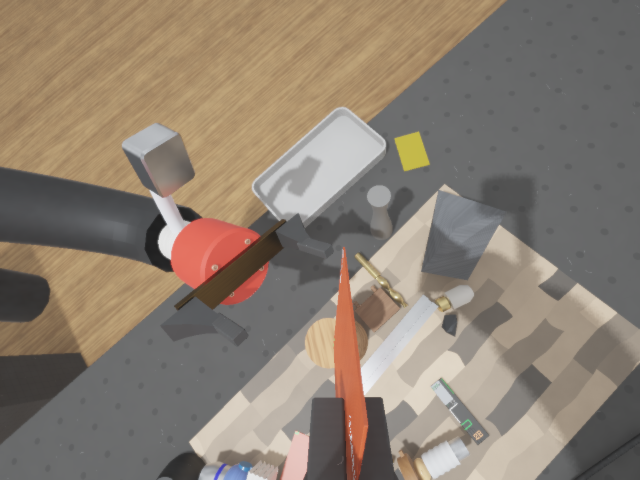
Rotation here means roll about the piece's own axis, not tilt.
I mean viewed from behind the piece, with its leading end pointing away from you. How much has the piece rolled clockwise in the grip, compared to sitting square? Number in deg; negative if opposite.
7
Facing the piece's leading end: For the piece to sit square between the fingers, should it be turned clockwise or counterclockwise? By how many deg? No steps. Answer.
7° clockwise
